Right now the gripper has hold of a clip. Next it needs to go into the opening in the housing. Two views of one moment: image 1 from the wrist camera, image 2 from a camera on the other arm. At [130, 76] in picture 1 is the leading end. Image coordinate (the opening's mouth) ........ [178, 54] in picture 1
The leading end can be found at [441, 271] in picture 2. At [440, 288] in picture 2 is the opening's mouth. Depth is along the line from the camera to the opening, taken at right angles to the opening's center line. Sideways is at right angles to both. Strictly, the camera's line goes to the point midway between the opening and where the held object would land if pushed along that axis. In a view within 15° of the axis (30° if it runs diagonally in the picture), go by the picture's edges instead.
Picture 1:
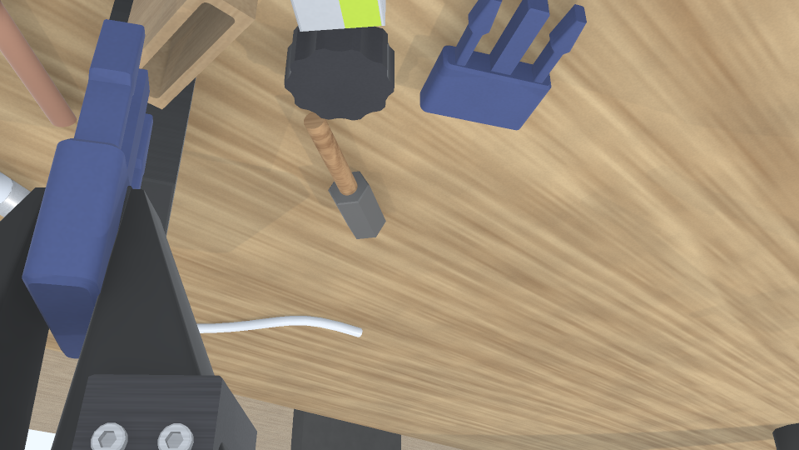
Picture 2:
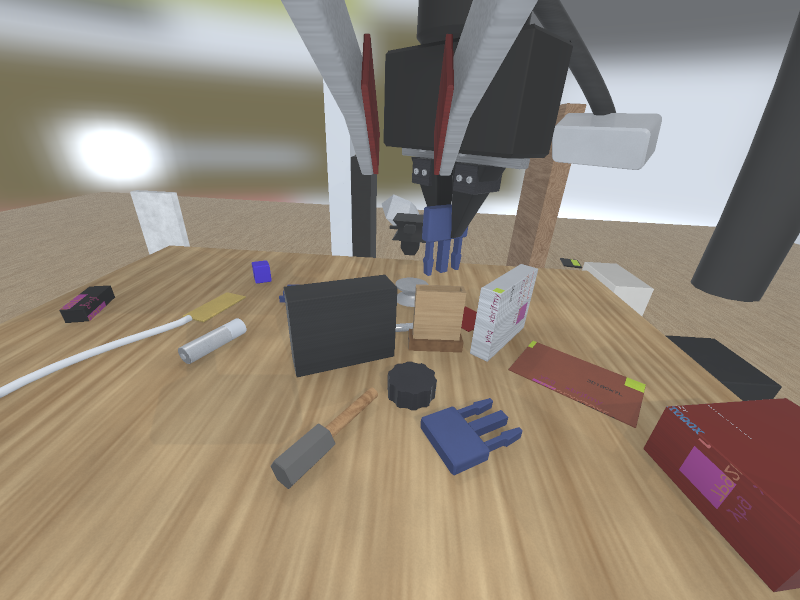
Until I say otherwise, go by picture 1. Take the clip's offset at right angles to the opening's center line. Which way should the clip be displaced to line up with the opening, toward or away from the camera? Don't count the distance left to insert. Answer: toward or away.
away
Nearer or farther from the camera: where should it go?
farther
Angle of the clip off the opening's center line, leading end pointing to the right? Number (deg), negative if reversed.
-1
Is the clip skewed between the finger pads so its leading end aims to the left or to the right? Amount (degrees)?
left, 1°
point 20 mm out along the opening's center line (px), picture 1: [162, 131]
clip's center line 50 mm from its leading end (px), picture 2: [448, 207]
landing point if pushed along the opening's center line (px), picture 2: [439, 284]
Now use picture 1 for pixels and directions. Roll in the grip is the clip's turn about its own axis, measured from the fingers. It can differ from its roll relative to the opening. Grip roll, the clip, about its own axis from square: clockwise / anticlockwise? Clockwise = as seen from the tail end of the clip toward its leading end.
clockwise
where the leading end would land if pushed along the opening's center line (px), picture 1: [141, 33]
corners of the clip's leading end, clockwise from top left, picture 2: [423, 272], [453, 266], [458, 269], [427, 276]
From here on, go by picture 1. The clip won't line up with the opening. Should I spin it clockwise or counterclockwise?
Spin it 29° clockwise.
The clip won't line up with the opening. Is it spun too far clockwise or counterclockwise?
It's spun 29° too far counterclockwise.
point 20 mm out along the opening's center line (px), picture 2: [443, 264]
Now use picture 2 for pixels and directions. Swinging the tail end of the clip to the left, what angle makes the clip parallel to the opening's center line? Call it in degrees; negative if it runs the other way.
0
